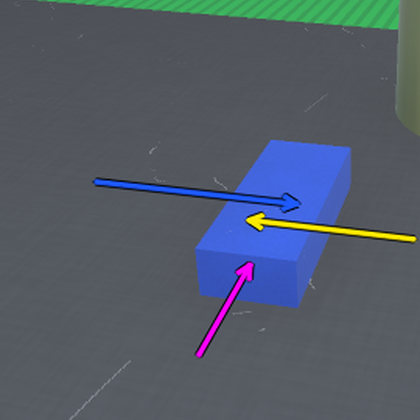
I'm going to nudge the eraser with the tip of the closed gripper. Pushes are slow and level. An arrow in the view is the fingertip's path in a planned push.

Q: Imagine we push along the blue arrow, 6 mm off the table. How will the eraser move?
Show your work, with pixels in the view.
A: The push goes from (96, 181) to (296, 204).
In the view, it goes mostly right.
The center of mass is at (282, 213).
The push's line passes above the center of mass.
Pushing right, above the center of mass, turns it clockwise.
Answer: It slides, and turns clockwise by about 35° (seen from above).
